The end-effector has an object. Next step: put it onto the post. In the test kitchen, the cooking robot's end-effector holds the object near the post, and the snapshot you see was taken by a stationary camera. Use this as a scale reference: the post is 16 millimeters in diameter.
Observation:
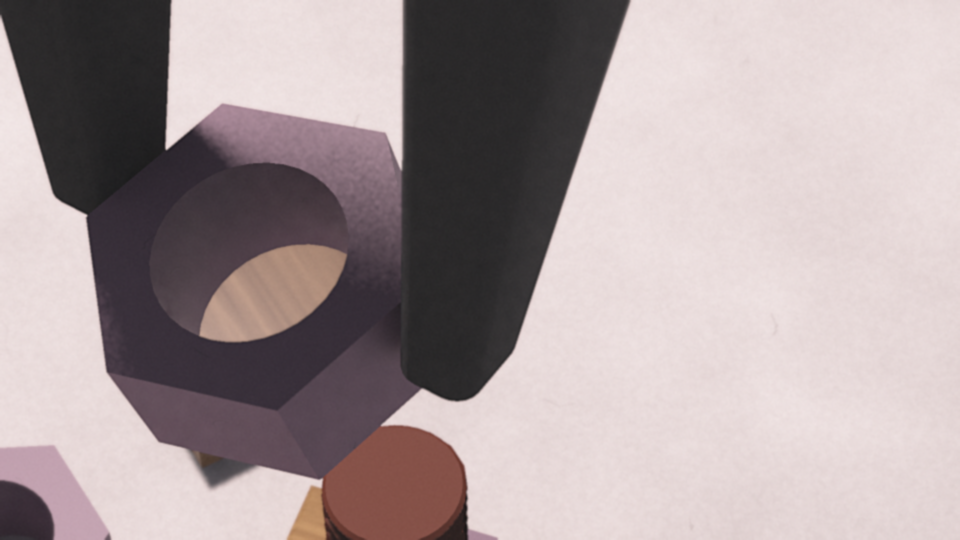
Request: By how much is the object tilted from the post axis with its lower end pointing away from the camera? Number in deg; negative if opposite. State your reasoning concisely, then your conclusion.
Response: Lower end at (292, 328)
10 mm back along its center line: (260, 271)
If it were straight, that would be at (283, 257)
The difference has a component of 10.8 px toward the camera
At about 9.73 px/mm, that's 10.8 / 9.73 = 1.1 mm
Its tail end leans asin(1.1 / 10) = 6° that way, so its lower end points away from the camera
Answer: +6
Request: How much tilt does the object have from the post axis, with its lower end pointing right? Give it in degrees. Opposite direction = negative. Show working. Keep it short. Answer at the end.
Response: Lower end at (292, 328)
10 mm back along its center line: (260, 271)
If it were straight, that would be at (283, 257)
The difference has a component of 23.8 px left
At about 12.33 px/mm, that's 23.8 / 12.33 = 1.9 mm
Its tail end leans asin(1.9 / 10) = 11° that way, so its lower end points right
Answer: +11
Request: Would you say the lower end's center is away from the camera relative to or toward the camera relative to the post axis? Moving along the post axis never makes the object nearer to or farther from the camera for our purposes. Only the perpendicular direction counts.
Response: Toward
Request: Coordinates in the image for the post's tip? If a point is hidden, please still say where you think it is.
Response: (394, 483)
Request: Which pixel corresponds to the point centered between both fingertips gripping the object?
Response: (278, 275)
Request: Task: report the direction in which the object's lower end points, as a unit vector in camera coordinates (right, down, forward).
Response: [0.18, 0.48, 0.86]
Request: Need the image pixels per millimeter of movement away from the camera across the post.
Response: 8.1
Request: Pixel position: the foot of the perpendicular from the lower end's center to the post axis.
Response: (377, 217)
